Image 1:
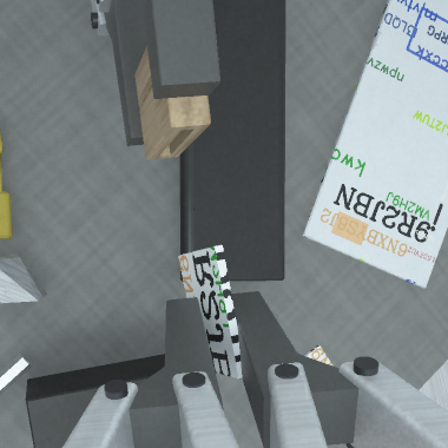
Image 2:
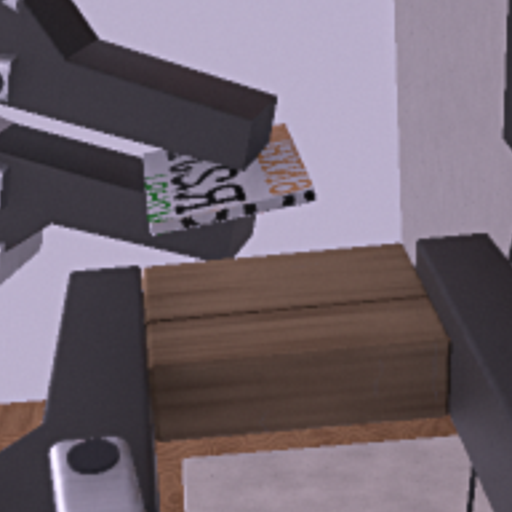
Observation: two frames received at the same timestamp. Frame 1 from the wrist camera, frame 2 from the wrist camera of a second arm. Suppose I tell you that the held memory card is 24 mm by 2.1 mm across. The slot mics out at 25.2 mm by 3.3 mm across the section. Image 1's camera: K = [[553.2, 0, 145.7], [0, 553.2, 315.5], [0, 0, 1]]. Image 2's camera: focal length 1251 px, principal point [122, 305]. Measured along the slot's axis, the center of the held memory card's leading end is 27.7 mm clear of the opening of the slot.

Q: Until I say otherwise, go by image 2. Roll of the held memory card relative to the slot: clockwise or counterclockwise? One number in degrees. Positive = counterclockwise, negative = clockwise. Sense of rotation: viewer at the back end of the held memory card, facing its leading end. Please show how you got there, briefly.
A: Across its leading end, its midline runs from [150, 229] to [315, 194]
Matched to the slot, that would run from [148, 220] to [316, 204]
So it's rolled about 7° clockwise
Final answer: -7
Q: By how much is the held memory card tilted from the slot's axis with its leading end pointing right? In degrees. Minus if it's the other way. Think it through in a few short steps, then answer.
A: Leading end at [232, 212]
20 mm back along its center line: [220, 167]
If it were straight, that would be at [220, 160]
The difference has a component of 1.6 px left
At about 6.4 px/mm, that's 1.6 / 6.4 = 0.2 mm
Its back end leans asin(0.2 / 20) = 1° that way, so its leading end points right
Final answer: 1
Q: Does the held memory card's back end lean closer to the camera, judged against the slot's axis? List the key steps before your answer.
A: Leading end at [232, 212]
20 mm back along its center line: [220, 167]
If it were straight, that would be at [220, 160]
The difference has a component of 7.0 px farther from the camera
At about 5.94 px/mm, that's 7.0 / 5.94 = 1.2 mm
Its back end leans asin(1.2 / 20) = 3° that way, so its leading end points closer to the camera
Final answer: No
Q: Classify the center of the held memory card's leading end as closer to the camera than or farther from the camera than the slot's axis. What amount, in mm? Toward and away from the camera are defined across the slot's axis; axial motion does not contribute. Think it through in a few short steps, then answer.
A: Image 2: leading end at [232, 212], slot at [273, 289]
Image 1: leading end at [198, 250], slot at [175, 143]
Let g be the gap along the axis, d the offset away from image 2's camera, and s the offset to the right in image 2
s ≈ -2.8 mm
In image 2 it looks 12.0 mm out along the axis: 0.48 g - 0.88 d - 0.02 s = 12.0
In image 1 it looks 26.5 mm out along the axis: 0.97 g + 0.1 d + 0.2 s = 26.5
Solving: g = 27.7 mm, d = 1.6 mm
Final answer: Farther, 1.6 mm
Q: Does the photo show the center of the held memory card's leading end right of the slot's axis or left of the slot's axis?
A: Left
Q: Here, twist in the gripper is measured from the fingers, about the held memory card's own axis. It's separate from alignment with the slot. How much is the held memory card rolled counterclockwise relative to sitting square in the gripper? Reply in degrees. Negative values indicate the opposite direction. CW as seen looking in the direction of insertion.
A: -19
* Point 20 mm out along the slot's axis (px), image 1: [185, 222]
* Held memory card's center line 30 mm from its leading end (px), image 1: [219, 365]
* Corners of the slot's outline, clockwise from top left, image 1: [181, 130], [194, 129], [170, 155], [159, 156]
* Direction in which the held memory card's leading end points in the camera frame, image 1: [-0.19, -0.98, -0.07]
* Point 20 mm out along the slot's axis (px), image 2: [255, 221]
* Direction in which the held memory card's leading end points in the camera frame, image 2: [0.01, 0.42, -0.91]
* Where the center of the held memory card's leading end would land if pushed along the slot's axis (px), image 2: [253, 304]
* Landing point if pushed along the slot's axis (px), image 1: [184, 140]
